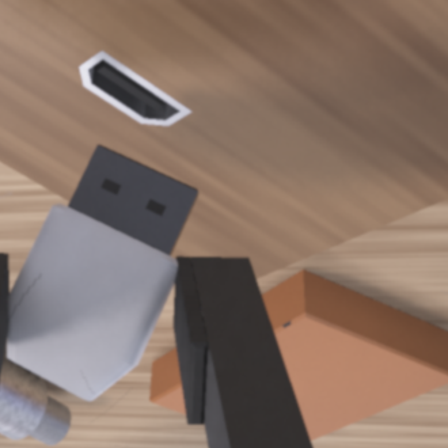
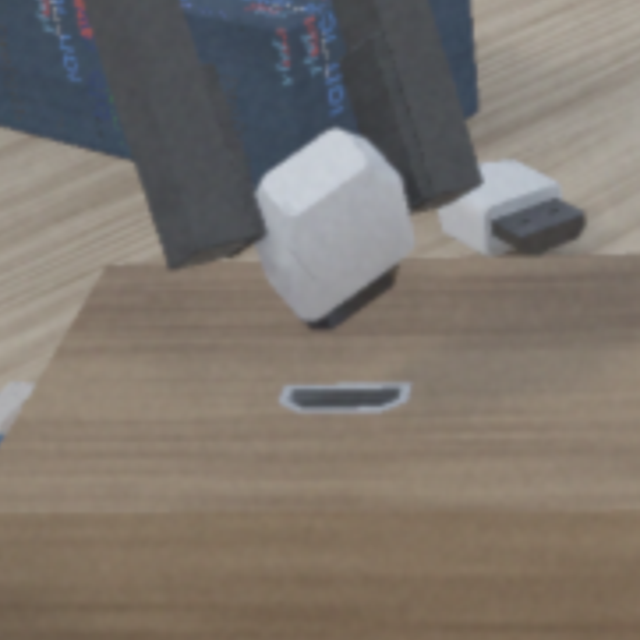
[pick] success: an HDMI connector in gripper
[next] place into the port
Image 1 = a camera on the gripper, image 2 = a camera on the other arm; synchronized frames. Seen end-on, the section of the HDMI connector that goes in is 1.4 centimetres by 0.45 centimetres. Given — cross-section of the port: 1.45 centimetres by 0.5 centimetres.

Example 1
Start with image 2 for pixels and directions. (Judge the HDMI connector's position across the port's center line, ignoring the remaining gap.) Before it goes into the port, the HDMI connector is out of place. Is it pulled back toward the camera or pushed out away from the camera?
Pushed out
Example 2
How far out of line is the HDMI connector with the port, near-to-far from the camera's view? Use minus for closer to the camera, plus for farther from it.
+2.2 mm
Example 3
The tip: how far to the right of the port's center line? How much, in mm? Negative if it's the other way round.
2.7
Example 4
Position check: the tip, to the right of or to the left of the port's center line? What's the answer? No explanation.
Right
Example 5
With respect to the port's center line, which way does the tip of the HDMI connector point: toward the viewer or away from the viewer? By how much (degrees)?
Away, 34°
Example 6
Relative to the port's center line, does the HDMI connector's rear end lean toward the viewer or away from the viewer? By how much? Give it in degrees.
Toward, 34°
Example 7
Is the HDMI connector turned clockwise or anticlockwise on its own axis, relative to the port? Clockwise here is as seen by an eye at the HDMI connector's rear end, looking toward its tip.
Anticlockwise
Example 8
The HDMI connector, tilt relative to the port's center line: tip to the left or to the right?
Right
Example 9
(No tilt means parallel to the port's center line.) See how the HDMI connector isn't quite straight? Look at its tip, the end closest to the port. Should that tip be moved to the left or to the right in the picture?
Left
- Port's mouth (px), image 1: (130, 93)
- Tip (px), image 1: (149, 169)
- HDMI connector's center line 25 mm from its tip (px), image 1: (62, 352)
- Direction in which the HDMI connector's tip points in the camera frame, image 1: [0.44, -0.88, 0.19]
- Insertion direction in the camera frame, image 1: [0.12, -0.73, 0.67]
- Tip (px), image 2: (352, 297)
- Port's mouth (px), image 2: (343, 398)
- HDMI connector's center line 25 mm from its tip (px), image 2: (319, 188)
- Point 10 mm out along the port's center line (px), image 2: (334, 328)
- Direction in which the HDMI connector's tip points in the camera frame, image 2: [0.09, 0.34, 0.94]
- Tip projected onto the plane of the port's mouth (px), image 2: (364, 387)
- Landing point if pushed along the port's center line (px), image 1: (155, 92)
